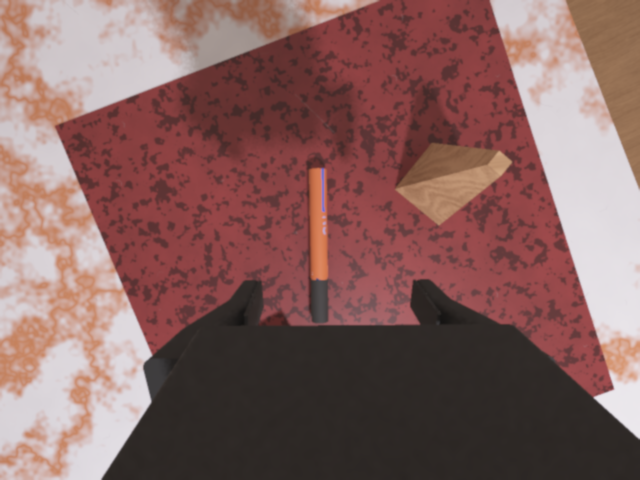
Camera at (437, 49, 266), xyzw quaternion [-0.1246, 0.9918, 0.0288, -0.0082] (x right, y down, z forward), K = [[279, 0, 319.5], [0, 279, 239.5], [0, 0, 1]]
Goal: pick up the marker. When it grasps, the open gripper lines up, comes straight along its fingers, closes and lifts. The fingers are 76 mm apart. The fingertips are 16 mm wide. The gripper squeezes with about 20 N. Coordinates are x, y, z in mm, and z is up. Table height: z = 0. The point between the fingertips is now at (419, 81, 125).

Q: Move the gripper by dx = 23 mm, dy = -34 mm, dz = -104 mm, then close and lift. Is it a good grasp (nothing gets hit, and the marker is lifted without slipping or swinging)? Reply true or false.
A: false

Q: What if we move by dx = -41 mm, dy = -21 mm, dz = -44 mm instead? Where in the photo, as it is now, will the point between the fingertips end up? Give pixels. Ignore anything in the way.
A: (399, 261)

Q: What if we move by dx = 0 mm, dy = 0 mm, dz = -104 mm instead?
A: (328, 264)
